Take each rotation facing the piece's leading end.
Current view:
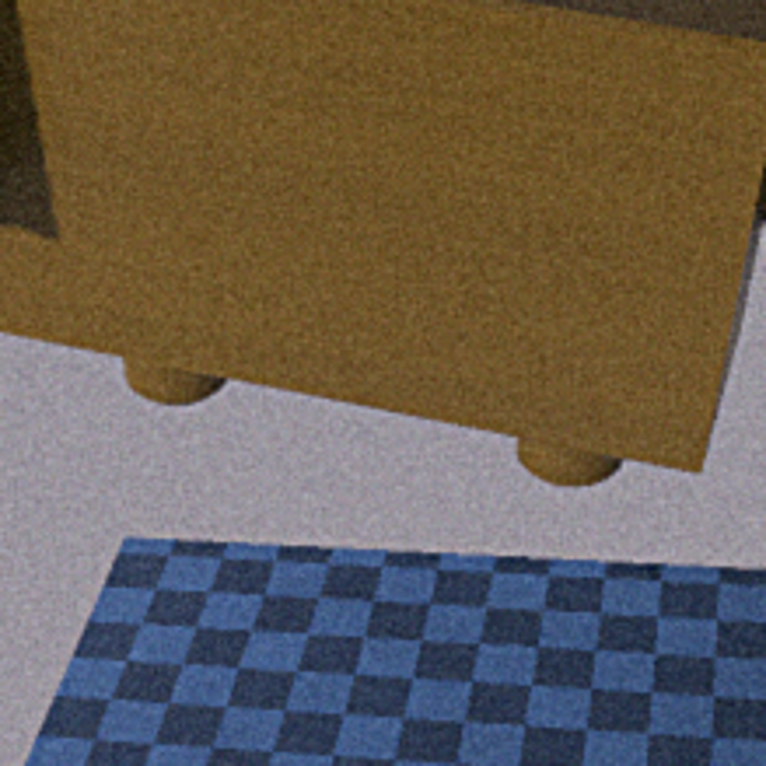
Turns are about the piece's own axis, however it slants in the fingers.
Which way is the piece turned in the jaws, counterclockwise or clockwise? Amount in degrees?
16.4° counterclockwise
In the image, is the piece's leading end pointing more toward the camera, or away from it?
away
